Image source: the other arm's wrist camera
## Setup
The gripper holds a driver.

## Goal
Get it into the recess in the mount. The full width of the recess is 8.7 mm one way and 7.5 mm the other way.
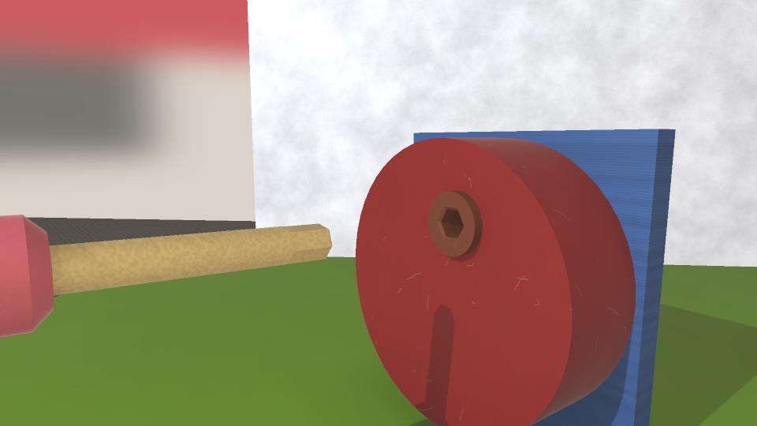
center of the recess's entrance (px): (450, 224)
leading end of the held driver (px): (324, 241)
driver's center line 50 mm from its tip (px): (66, 268)
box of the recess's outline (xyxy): [439, 209, 461, 238]
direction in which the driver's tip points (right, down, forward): [0.80, -0.07, 0.60]
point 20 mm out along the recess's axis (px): (391, 232)
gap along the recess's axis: 39 mm
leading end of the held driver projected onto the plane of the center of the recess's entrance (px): (446, 224)
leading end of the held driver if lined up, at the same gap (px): (326, 240)
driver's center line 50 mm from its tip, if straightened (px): (66, 276)

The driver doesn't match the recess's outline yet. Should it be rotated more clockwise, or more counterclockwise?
It should be rotated more counterclockwise.

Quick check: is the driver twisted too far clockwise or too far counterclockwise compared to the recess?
clockwise

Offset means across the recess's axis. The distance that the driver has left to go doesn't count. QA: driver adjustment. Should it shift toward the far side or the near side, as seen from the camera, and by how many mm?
Near side, 1 mm

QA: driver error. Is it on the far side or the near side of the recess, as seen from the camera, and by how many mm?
Far side, 1 mm

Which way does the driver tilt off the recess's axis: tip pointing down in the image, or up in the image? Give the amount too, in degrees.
down, 1.4 degrees

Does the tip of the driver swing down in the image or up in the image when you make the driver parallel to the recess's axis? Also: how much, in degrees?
up, 1.4 degrees
